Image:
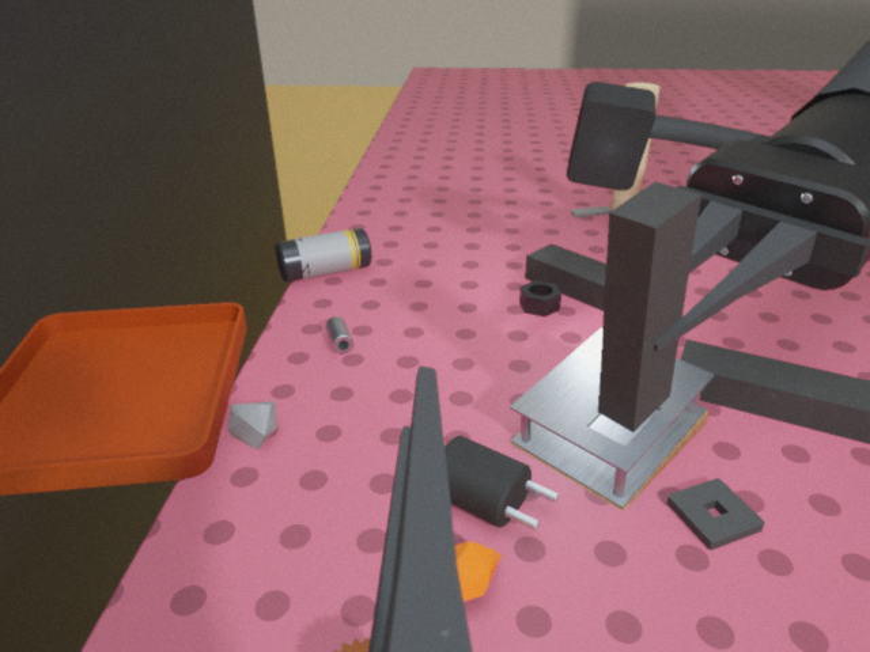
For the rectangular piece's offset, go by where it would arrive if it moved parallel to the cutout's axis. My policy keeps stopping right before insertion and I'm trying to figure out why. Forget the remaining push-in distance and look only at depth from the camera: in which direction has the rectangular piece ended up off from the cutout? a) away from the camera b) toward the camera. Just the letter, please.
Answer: a

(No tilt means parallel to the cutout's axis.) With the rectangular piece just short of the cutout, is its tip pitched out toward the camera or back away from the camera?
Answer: Back away from the camera

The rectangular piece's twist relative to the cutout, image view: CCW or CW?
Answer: CW

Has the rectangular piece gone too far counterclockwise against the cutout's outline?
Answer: No

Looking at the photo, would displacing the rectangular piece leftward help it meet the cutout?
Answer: Yes
